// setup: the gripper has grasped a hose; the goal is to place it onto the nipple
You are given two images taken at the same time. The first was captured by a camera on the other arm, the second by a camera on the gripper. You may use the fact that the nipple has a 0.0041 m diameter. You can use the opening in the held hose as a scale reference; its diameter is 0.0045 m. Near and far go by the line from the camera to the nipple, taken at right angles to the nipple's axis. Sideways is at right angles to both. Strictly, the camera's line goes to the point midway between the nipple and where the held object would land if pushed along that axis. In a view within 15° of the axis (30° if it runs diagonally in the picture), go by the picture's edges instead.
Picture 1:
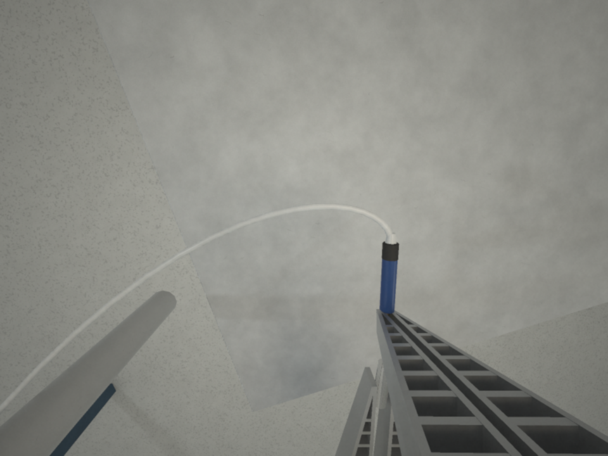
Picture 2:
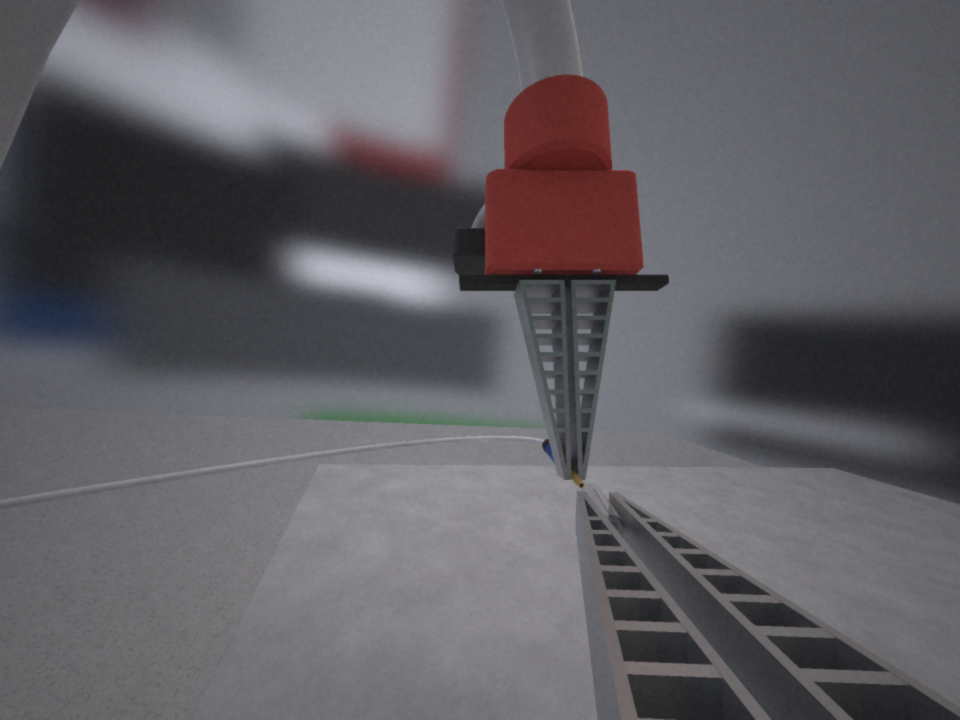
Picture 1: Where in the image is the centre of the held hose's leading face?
(385, 363)
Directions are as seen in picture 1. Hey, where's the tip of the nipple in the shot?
(384, 347)
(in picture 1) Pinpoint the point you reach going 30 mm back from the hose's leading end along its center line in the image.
(379, 399)
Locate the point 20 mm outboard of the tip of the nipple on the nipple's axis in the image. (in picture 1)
(383, 373)
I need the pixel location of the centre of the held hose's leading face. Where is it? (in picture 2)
(591, 493)
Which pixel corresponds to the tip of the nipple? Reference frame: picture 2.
(581, 485)
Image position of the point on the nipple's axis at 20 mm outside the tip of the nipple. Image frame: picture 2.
(595, 502)
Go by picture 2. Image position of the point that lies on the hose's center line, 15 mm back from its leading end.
(599, 507)
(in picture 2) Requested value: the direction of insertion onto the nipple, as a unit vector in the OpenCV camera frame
[-0.01, -0.01, 1.00]
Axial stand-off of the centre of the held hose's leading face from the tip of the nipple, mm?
11.7 mm
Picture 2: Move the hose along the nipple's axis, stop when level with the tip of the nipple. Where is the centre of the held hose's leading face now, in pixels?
(583, 483)
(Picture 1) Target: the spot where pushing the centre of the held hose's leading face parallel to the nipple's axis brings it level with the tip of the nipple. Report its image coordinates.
(386, 348)
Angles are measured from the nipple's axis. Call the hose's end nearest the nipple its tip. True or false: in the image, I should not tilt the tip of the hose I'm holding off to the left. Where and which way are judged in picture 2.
False
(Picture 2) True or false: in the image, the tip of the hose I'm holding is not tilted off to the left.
True
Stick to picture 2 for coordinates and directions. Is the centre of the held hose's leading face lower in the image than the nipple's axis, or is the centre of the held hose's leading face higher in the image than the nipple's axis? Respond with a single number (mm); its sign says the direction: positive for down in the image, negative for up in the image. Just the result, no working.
-0.7
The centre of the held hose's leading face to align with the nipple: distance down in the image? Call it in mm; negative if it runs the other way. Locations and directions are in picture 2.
0.7
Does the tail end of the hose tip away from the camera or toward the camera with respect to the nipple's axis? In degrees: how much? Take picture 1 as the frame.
toward, 2°
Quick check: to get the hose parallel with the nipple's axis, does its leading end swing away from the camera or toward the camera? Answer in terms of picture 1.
toward
